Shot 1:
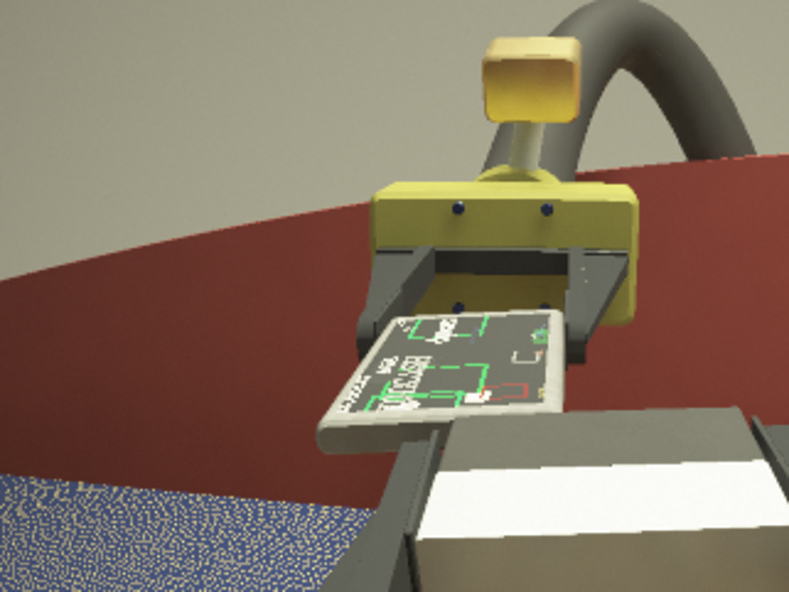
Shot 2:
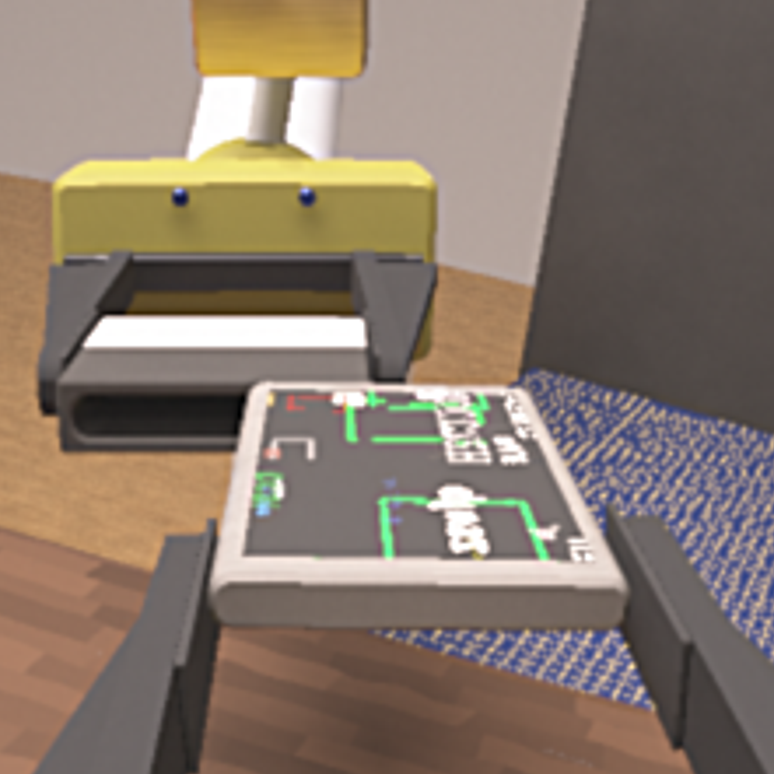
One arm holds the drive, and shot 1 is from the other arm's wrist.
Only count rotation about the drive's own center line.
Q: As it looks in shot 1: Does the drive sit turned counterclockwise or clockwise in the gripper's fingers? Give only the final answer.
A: Counterclockwise
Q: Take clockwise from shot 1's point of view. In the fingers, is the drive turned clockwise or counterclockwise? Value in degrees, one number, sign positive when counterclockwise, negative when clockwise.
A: 4
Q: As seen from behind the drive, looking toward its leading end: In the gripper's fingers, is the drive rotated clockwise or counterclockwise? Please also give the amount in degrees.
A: Clockwise, 4°
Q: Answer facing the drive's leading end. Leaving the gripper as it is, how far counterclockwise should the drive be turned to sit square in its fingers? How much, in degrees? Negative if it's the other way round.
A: -4
